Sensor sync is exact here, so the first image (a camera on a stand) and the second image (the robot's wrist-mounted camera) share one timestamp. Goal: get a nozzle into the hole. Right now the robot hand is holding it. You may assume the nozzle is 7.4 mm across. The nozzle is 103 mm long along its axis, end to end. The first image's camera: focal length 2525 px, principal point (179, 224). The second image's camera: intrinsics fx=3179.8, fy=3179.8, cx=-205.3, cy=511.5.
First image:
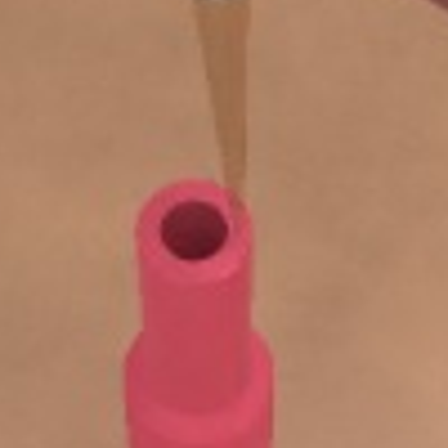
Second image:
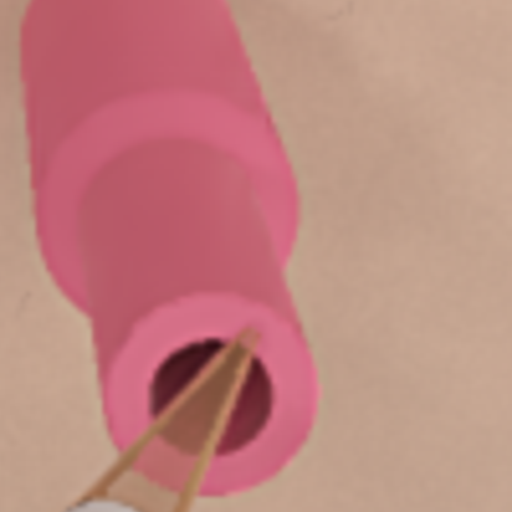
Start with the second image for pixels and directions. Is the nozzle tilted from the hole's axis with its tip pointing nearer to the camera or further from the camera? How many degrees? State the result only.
Further, 5°
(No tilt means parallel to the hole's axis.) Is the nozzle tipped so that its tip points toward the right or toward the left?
Its tip points toward the right.
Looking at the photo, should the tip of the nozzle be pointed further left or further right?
It should be pointed further left.
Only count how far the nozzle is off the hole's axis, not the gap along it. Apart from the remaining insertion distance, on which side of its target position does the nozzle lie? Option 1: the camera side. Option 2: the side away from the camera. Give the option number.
1
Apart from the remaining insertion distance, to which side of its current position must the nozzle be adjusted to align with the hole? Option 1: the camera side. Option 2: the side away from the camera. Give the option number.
2
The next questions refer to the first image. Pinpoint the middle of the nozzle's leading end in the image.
(239, 230)
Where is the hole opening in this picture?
(194, 230)
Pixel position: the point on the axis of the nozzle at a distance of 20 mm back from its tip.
(230, 129)
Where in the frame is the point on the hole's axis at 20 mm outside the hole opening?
(192, 163)
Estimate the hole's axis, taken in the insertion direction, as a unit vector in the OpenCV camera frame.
[0.02, 0.45, 0.89]
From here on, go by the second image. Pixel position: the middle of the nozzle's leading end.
(250, 335)
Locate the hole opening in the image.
(210, 398)
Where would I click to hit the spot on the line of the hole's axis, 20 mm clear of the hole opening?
(232, 491)
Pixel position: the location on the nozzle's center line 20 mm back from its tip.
(195, 419)
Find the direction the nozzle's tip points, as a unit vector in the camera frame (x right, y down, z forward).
[0.32, -0.34, 0.89]
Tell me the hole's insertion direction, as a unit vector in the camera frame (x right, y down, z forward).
[0.04, -0.36, 0.93]
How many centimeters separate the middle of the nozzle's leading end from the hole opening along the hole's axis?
0.2 cm
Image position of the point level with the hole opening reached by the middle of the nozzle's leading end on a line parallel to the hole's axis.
(247, 325)
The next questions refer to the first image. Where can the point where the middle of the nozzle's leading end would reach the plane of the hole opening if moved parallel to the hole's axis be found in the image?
(239, 238)
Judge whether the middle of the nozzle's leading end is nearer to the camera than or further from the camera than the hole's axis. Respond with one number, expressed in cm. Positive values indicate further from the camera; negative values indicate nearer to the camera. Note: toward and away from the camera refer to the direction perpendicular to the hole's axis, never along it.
-0.1
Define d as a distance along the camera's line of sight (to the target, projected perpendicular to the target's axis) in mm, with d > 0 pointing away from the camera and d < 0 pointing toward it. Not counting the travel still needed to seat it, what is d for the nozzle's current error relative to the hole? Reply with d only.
-1
